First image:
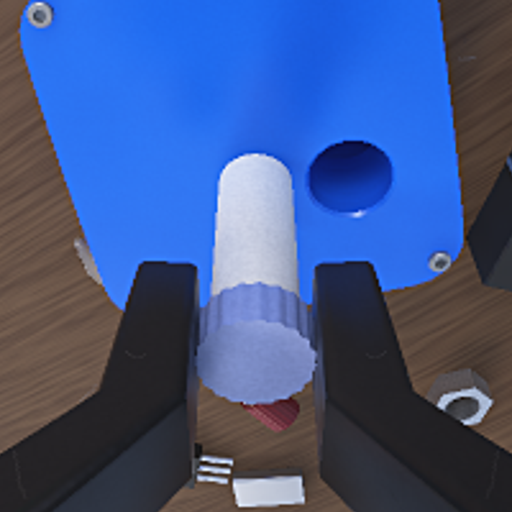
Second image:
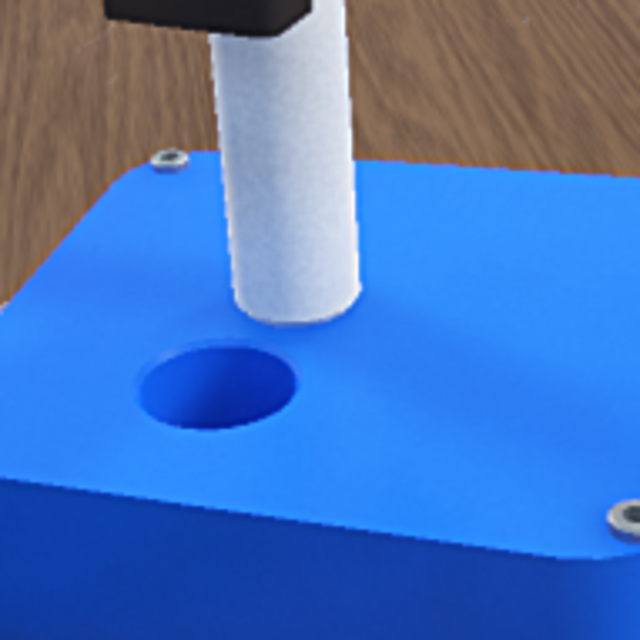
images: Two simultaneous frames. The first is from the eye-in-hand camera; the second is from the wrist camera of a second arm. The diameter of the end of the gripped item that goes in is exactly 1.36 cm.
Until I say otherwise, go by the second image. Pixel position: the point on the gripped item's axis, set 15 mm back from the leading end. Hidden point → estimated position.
(288, 174)
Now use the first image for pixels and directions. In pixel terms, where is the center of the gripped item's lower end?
(255, 182)
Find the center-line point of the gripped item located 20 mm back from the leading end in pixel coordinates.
(255, 245)
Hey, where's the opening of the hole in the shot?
(351, 179)
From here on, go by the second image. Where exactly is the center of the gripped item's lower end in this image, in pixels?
(297, 298)
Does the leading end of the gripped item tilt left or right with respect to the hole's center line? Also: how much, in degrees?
Right, 0.1 degrees
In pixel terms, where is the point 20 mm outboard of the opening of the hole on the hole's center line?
(199, 205)
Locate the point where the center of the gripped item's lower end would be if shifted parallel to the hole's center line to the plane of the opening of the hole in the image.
(297, 299)
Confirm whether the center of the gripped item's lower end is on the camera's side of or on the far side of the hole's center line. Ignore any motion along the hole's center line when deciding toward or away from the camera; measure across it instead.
Far side
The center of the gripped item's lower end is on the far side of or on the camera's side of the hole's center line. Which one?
Far side
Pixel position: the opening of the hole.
(217, 381)
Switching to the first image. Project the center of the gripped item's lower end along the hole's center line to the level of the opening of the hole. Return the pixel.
(255, 182)
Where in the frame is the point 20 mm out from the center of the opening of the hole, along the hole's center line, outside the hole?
(362, 241)
